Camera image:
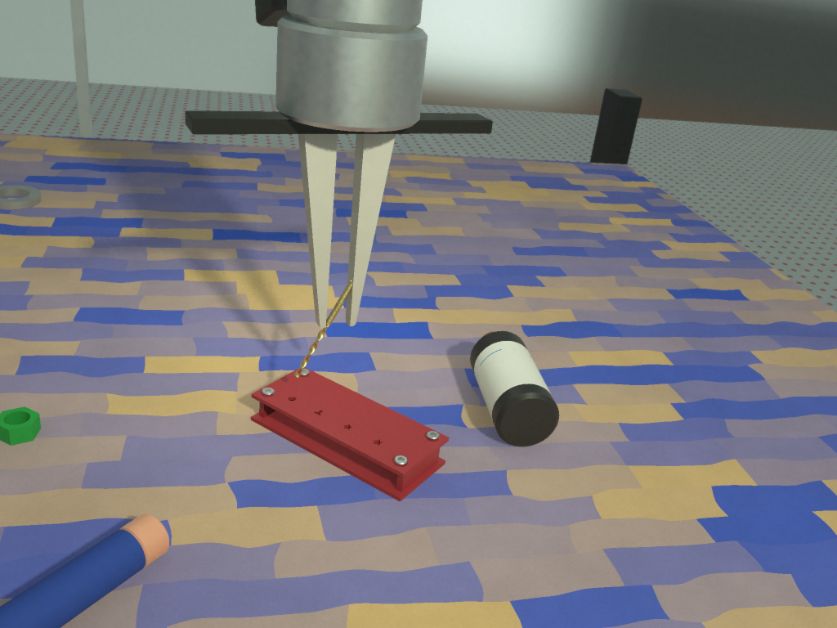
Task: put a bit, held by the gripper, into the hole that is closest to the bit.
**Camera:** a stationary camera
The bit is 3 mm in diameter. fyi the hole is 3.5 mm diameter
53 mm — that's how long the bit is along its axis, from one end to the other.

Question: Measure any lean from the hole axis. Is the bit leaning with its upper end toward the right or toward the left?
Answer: Its upper end is leaning toward the right.
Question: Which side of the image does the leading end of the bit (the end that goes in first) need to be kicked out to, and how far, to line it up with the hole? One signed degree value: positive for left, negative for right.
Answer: -27.3°
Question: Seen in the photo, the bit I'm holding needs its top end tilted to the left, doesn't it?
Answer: Yes
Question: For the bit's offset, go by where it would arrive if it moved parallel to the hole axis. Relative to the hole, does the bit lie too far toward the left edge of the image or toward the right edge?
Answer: It lies too far toward the right edge.
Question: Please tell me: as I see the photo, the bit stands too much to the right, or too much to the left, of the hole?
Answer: Too much to the right
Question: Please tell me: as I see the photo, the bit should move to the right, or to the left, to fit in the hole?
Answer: To the left
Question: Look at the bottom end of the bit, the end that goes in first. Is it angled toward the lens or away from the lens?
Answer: toward
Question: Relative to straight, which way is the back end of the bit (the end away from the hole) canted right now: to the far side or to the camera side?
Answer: Far side
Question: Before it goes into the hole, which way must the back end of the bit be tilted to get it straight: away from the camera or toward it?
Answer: The back end must be tilted 15.5° toward the camera.
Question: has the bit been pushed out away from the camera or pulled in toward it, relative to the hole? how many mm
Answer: pushed out away from the camera, 1.4 mm
